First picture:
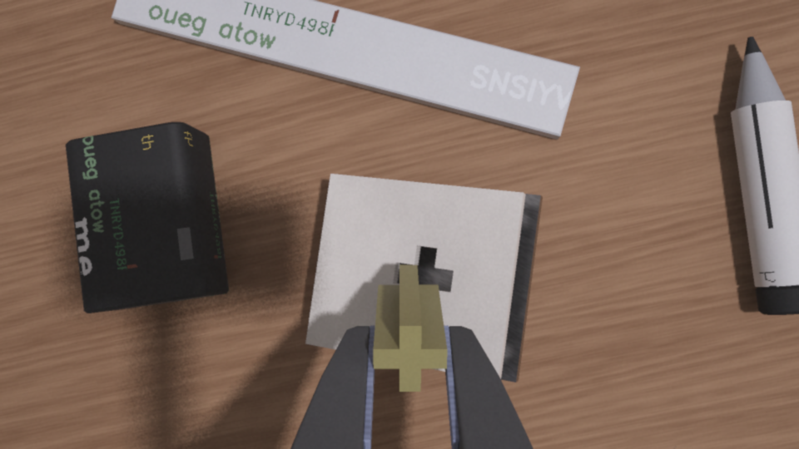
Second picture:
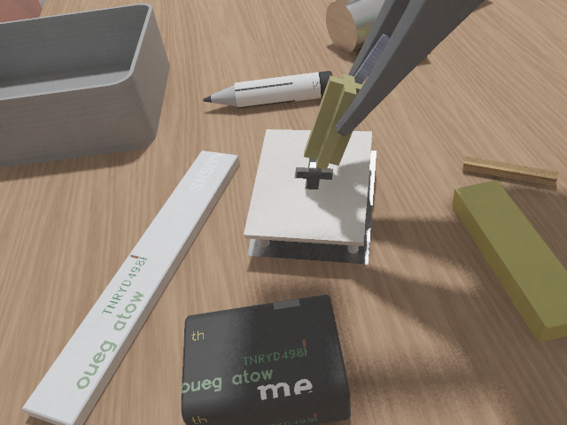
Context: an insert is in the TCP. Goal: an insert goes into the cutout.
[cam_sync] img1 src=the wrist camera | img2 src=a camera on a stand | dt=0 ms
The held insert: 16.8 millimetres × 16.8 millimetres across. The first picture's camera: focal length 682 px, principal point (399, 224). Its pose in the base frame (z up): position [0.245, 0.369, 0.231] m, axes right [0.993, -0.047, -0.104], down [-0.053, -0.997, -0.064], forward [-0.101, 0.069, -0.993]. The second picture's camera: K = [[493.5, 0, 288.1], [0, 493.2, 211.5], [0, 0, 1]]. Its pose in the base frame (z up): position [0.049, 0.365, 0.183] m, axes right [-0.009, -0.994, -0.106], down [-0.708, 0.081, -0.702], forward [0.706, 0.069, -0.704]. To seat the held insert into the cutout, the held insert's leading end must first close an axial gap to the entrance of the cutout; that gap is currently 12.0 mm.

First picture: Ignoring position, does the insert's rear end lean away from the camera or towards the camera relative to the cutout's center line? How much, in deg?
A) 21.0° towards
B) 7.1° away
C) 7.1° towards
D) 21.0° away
A
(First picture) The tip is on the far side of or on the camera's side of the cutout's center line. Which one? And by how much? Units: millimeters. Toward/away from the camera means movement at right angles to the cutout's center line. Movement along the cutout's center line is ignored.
0.2 mm to the far side
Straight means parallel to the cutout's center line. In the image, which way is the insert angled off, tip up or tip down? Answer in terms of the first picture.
Tip up
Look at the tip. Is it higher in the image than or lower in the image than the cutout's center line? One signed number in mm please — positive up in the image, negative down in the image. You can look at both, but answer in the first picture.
-4.7
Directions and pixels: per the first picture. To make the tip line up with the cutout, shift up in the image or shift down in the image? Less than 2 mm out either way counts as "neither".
Up
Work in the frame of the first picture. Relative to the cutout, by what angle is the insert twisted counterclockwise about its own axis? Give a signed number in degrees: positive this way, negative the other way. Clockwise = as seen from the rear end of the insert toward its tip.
4.4
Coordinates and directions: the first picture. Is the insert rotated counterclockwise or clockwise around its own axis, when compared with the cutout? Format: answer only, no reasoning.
Counterclockwise
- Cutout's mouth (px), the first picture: (422, 277)
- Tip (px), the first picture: (408, 292)
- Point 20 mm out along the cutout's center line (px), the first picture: (399, 275)
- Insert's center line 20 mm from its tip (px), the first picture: (409, 323)
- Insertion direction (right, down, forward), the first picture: [0.34, 0.09, 0.93]
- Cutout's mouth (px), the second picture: (313, 173)
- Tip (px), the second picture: (321, 158)
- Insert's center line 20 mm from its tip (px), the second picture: (335, 121)
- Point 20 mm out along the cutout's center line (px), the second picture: (309, 147)
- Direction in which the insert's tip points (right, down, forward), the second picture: [-0.26, 0.74, 0.62]
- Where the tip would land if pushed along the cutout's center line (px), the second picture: (323, 173)
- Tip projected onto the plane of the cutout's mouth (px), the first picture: (421, 292)
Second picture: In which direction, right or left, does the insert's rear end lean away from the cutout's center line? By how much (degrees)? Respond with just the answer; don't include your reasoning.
25.2° right
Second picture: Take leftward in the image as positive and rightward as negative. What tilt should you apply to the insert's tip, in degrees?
-25.2°
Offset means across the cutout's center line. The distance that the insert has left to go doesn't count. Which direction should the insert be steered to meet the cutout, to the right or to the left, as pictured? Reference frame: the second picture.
It should be steered to the left.
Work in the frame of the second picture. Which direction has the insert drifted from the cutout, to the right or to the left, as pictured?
It has drifted to the right.
